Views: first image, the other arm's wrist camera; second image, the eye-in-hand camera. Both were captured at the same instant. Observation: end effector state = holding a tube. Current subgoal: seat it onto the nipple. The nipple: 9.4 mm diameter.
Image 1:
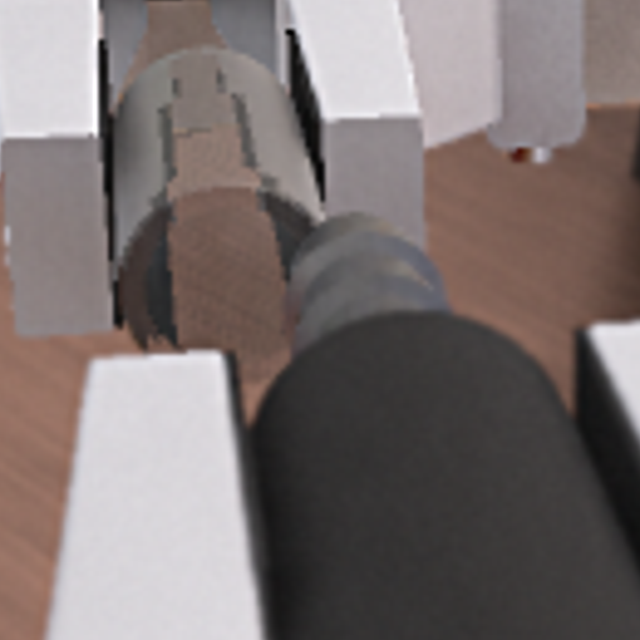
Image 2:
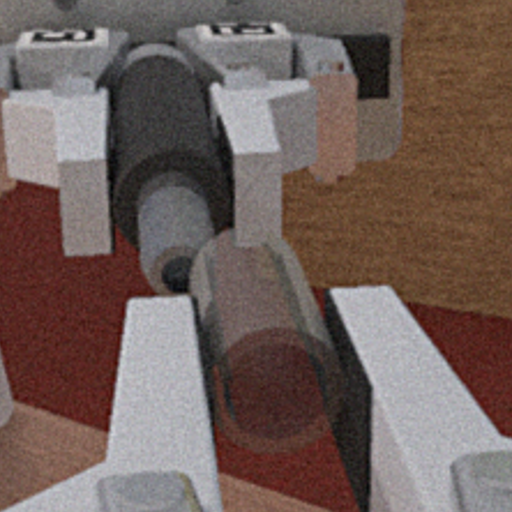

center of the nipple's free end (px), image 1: [354, 272]
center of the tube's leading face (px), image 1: [228, 287]
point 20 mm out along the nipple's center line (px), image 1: [325, 171]
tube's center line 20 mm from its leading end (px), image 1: [213, 184]
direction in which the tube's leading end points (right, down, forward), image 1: [0.11, 0.39, -0.91]
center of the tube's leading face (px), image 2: [245, 279]
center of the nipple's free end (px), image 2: [181, 275]
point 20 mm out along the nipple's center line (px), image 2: [191, 343]
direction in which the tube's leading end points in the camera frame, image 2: [-0.08, -0.37, 0.93]
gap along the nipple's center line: 0.7 mm
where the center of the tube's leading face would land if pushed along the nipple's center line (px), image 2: [245, 277]
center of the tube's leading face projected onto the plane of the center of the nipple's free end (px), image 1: [229, 291]

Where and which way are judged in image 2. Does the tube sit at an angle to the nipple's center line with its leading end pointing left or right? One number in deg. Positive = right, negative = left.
0

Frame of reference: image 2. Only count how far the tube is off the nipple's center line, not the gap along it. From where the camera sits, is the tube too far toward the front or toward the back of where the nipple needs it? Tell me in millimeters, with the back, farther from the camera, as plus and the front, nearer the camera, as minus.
+1.9 mm

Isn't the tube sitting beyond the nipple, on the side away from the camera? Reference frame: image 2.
Yes
